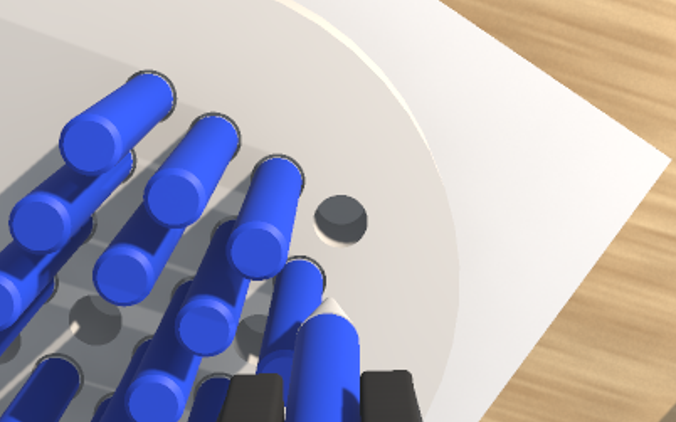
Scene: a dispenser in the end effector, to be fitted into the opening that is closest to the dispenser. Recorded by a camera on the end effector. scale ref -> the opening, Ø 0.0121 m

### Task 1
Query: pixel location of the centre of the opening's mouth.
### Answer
(340, 221)
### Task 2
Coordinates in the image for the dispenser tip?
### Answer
(329, 302)
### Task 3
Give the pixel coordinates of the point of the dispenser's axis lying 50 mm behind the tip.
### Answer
(323, 414)
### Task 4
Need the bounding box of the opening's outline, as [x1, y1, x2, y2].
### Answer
[313, 194, 367, 247]
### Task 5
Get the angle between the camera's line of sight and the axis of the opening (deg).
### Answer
14 degrees
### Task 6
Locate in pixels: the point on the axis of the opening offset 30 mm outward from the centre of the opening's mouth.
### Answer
(339, 259)
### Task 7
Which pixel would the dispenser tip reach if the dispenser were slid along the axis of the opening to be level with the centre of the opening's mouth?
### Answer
(333, 239)
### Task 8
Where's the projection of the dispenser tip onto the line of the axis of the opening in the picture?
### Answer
(338, 281)
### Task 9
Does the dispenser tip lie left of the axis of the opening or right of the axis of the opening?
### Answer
Left
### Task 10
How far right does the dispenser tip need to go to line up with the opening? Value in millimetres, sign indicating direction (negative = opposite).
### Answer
1.6
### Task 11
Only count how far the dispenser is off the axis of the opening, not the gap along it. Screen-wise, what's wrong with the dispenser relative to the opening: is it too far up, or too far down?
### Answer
It's too far down on the screen.
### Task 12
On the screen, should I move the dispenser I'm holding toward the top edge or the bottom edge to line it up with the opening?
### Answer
top
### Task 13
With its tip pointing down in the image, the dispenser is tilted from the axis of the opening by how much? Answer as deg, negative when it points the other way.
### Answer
0
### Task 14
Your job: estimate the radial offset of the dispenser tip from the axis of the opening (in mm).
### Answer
4.4 mm
